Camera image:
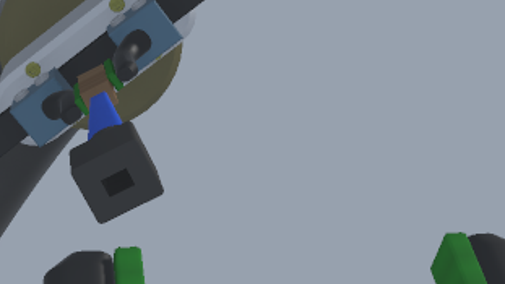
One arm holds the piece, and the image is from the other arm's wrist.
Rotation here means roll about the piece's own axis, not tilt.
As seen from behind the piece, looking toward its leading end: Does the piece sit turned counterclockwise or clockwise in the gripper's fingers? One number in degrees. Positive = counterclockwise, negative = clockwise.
+11
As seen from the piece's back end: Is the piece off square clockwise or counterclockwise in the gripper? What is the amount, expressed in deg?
Counterclockwise, 11°
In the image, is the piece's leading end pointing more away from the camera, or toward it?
Toward
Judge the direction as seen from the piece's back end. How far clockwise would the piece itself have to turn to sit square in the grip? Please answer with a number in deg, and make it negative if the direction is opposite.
+11
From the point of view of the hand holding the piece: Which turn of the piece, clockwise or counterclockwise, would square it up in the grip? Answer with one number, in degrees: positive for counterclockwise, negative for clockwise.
-11
